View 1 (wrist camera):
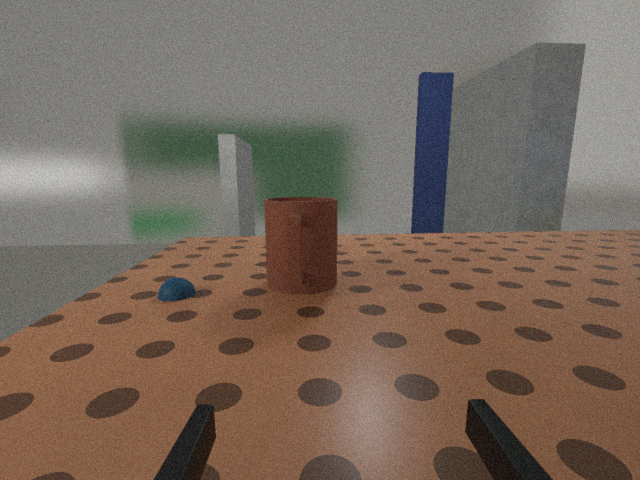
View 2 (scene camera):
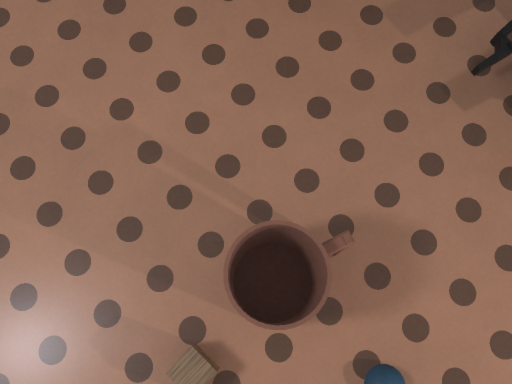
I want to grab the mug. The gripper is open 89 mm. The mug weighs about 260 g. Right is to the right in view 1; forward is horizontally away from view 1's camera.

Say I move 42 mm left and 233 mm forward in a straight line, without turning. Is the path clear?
Yes.
